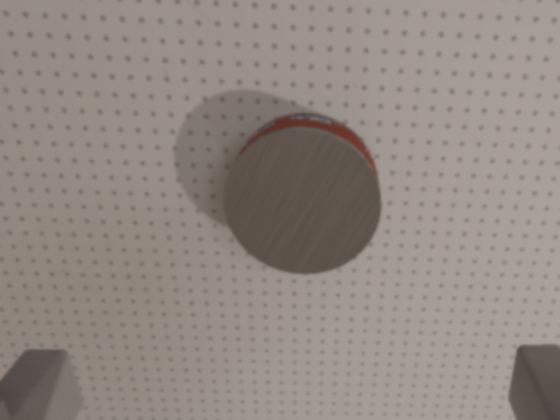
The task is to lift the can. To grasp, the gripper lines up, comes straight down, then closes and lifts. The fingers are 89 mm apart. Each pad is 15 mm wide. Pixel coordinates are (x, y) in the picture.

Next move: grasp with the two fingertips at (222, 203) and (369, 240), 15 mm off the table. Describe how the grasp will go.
It's held firmly, and lifts cleanly.
